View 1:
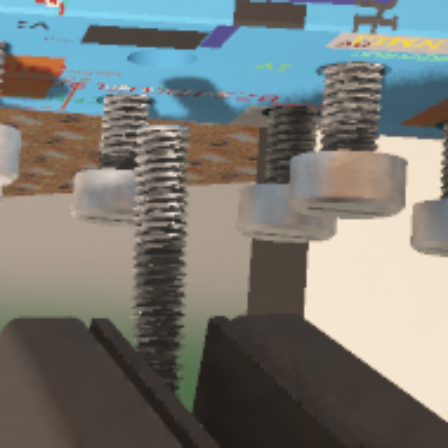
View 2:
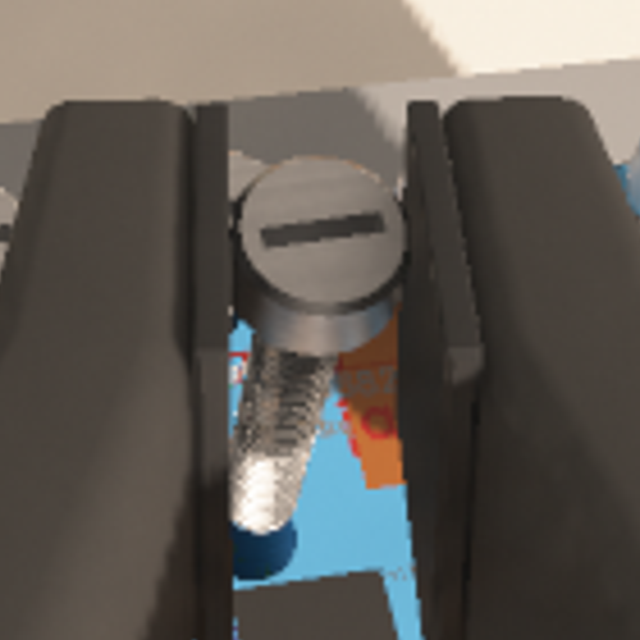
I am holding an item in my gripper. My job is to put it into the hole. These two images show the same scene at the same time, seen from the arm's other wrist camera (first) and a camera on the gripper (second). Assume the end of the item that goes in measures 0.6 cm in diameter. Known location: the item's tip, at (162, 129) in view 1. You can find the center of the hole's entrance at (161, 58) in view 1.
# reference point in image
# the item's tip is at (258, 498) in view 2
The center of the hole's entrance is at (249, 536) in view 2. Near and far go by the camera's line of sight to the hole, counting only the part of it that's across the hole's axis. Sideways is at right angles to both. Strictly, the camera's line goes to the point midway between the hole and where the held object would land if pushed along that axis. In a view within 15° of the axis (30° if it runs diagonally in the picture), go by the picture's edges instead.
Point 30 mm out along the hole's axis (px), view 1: (141, 310)
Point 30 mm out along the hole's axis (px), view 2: (313, 365)
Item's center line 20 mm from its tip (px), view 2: (286, 380)
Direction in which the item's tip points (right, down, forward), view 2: [-0.06, 0.55, 0.83]
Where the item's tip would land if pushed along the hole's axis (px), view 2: (242, 542)
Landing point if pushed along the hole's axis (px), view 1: (168, 58)
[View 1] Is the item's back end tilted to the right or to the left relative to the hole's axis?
Right
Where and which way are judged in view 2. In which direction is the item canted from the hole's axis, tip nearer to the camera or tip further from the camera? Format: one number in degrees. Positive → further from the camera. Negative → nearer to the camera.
1
